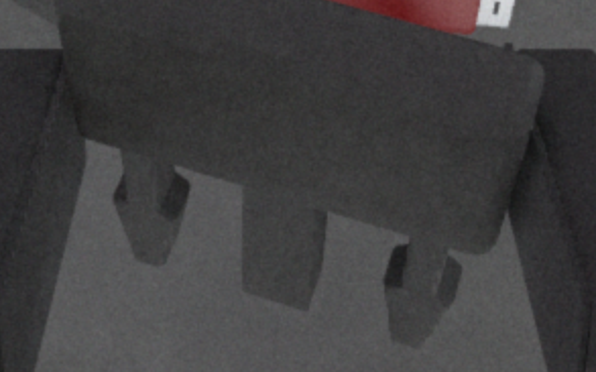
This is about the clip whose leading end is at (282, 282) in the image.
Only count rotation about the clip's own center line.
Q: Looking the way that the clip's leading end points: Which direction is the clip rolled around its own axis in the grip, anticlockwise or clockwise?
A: Clockwise
